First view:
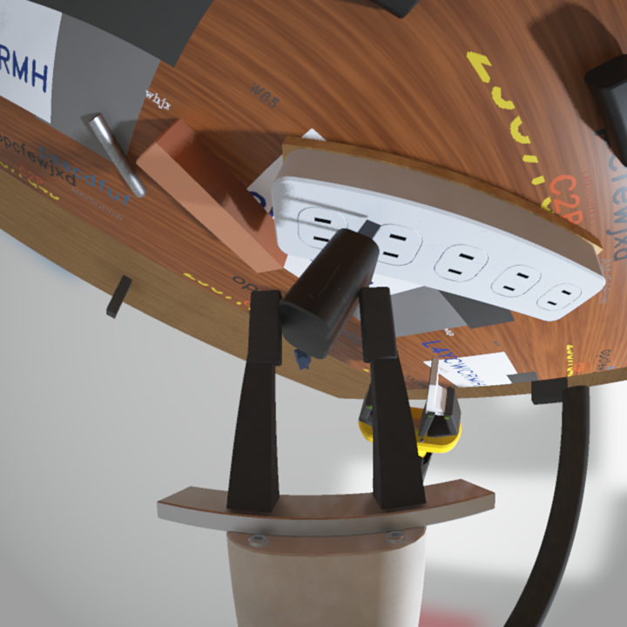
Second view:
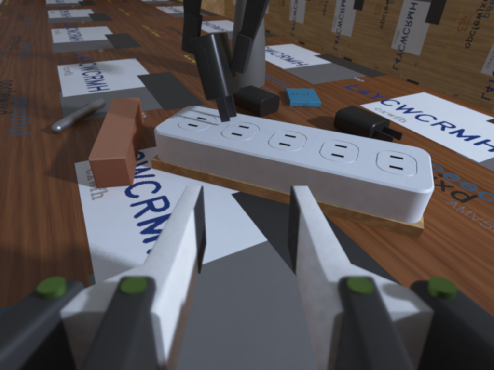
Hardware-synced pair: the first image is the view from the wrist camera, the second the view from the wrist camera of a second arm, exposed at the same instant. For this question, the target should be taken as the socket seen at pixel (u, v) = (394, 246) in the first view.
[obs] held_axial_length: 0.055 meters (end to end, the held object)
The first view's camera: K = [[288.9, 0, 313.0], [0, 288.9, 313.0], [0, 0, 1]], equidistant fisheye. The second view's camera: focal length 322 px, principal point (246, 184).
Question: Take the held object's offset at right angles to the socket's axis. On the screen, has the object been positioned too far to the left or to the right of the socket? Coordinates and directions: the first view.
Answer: It has been positioned too far to the left.
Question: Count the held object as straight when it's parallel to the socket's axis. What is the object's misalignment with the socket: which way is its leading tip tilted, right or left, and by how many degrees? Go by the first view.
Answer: Right, 17 degrees
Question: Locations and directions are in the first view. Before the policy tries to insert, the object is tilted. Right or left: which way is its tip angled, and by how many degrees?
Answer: Right, 17 degrees
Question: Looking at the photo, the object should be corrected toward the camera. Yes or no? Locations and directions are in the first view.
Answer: No
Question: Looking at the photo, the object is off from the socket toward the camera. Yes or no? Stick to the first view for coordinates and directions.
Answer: Yes
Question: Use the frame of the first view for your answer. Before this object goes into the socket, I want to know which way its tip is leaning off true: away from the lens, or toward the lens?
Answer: Away from the lens
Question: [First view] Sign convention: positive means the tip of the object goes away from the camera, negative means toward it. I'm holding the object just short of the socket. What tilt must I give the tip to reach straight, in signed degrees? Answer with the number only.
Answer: -9
